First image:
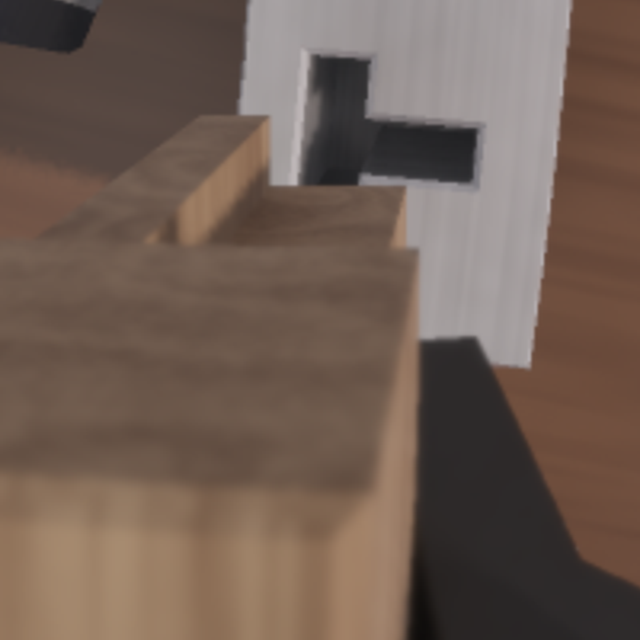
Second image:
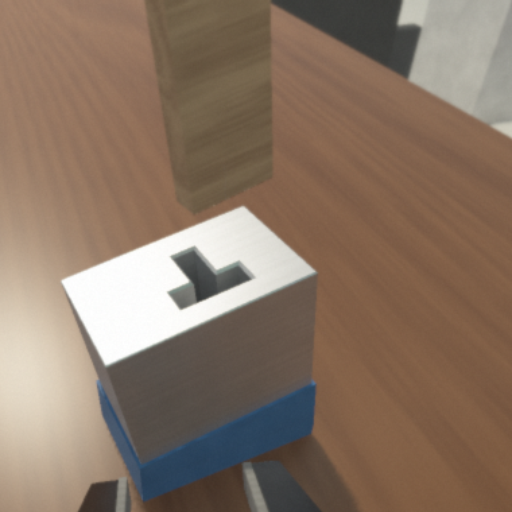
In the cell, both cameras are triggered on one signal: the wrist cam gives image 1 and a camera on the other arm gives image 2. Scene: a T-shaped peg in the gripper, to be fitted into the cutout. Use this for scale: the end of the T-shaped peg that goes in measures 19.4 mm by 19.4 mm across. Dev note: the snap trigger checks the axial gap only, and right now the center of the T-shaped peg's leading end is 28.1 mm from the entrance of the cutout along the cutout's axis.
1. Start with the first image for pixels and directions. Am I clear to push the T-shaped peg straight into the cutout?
No. Turn the T-shaped peg 5.7 degrees clockwise, as seen from its back end. Shift the T-shaped peg 0.63 cm right and 0.22 cm up in the image. Then push it straight in.
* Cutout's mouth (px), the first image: (387, 149)
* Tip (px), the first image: (303, 216)
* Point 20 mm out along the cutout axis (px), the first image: (376, 180)
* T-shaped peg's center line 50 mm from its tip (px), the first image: (215, 369)
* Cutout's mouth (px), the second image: (199, 271)
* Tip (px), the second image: (208, 179)
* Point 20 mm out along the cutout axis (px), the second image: (189, 204)
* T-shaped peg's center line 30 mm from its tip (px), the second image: (191, 24)
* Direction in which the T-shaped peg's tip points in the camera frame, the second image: [0.16, 0.66, 0.74]
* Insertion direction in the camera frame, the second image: [0.16, 0.65, 0.74]
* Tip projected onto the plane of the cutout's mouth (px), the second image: (219, 280)
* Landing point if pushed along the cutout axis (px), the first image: (331, 168)
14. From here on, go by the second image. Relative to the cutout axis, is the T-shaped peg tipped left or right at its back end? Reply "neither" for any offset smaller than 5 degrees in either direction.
neither
